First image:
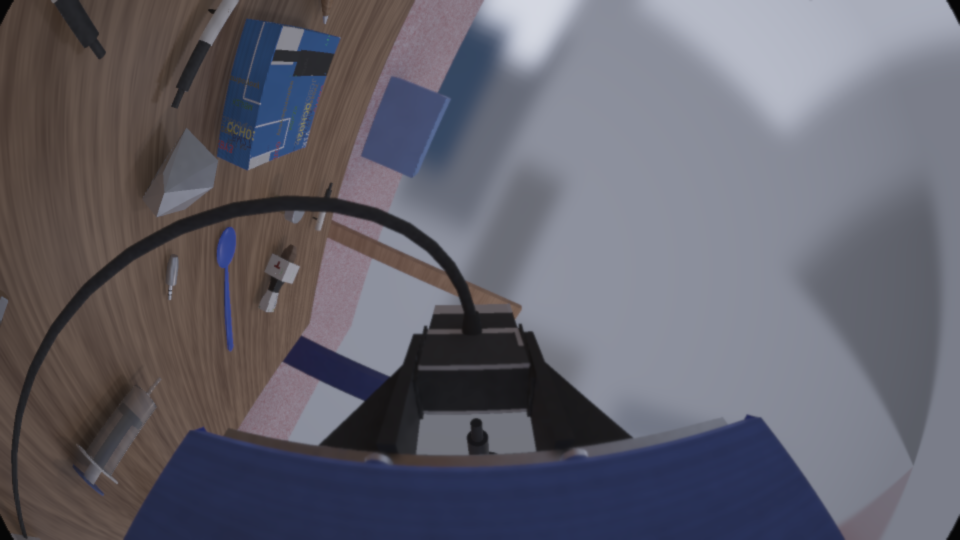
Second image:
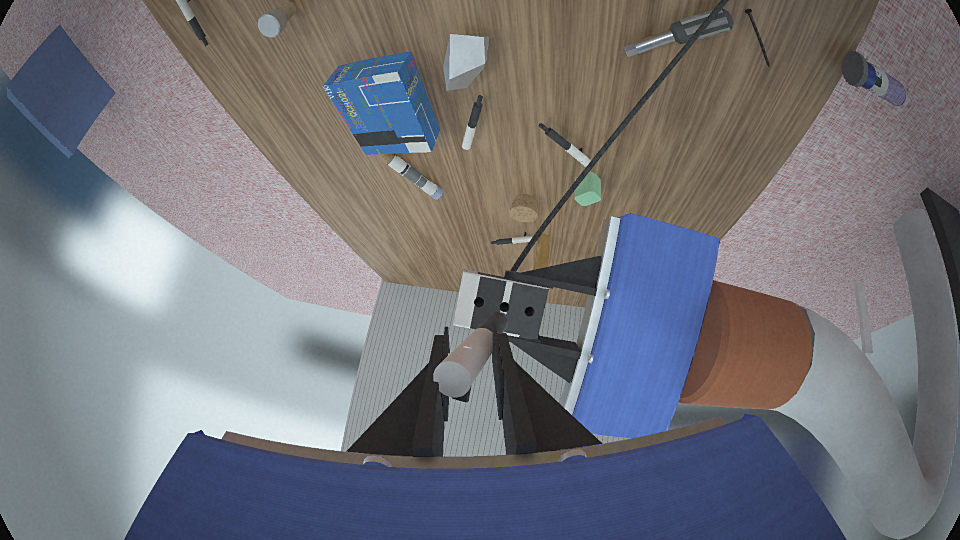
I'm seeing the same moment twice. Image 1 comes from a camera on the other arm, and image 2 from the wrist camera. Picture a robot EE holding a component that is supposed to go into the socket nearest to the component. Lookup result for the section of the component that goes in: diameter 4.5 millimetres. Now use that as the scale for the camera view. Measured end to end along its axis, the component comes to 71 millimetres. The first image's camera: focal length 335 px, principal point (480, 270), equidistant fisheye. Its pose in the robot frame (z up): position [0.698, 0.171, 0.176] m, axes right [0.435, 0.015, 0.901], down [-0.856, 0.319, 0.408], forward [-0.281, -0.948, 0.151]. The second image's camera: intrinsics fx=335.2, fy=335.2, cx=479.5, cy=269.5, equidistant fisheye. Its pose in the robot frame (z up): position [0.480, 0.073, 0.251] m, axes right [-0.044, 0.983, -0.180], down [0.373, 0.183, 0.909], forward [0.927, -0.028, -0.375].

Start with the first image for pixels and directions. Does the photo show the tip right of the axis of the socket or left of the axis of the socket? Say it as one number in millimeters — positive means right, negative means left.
+1
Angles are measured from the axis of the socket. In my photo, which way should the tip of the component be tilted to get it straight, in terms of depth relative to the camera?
Away from the camera
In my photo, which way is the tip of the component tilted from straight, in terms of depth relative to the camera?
Toward the camera
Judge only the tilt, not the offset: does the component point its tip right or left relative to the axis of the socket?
left
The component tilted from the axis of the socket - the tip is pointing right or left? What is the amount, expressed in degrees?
2.0 degrees left
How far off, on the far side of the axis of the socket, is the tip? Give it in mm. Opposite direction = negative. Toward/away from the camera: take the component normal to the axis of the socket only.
+4
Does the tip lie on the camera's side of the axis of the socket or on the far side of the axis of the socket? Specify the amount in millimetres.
4 mm to the far side
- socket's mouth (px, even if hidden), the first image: (473, 376)
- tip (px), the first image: (476, 422)
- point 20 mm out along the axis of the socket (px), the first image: (474, 423)
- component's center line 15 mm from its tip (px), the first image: (478, 443)
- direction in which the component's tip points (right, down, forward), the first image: [-0.04, -0.88, -0.48]
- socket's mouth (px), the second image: (504, 307)
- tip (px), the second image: (501, 317)
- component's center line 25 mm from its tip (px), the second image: (490, 331)
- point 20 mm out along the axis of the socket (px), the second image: (509, 315)
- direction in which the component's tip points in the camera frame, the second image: [0.22, -0.07, 0.97]
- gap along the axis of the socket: 23 mm
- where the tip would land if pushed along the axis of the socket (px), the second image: (496, 306)
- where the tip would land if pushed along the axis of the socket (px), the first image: (474, 370)
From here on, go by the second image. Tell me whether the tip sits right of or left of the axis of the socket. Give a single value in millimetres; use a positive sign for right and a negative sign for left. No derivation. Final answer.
-4
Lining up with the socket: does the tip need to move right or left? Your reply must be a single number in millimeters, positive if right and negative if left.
+4
